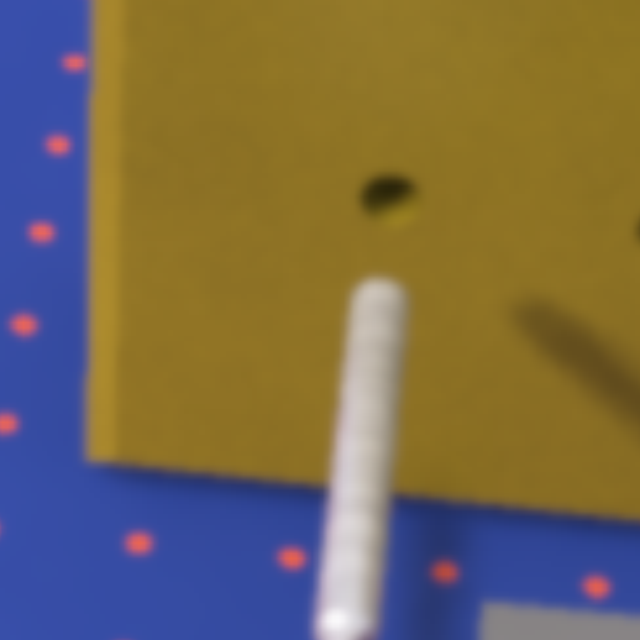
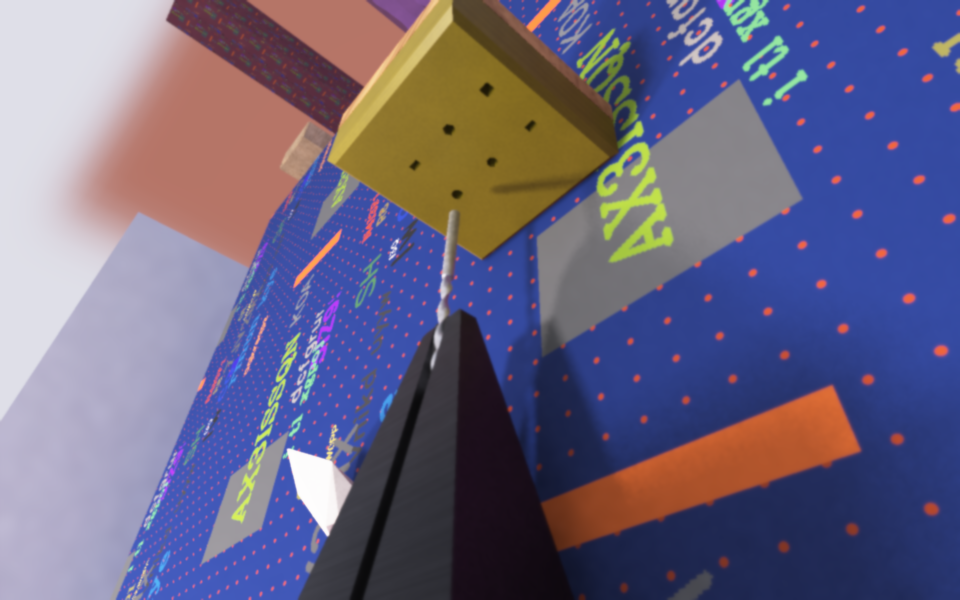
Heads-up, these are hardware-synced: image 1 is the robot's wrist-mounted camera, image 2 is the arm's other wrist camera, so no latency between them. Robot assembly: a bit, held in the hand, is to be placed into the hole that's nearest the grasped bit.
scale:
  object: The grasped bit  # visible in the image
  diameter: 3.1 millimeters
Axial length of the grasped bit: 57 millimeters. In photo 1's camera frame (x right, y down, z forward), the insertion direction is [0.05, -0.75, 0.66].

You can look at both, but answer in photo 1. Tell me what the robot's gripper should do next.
It's lined up and straight, so push it straight in.
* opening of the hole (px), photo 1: (391, 200)
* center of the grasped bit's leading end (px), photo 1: (381, 298)
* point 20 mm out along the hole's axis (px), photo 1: (365, 442)
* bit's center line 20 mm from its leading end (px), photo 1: (354, 558)
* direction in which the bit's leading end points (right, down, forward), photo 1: [0.05, -0.75, 0.66]
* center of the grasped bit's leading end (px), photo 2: (455, 213)
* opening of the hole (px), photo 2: (457, 194)
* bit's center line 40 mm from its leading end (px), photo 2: (442, 321)
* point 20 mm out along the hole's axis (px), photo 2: (452, 240)
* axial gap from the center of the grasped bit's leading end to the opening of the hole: 9 mm
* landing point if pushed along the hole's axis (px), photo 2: (457, 194)
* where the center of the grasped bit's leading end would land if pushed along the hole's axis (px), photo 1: (391, 198)
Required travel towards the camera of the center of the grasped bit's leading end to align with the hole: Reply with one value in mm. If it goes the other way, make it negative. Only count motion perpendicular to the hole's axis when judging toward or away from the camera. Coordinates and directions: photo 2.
0
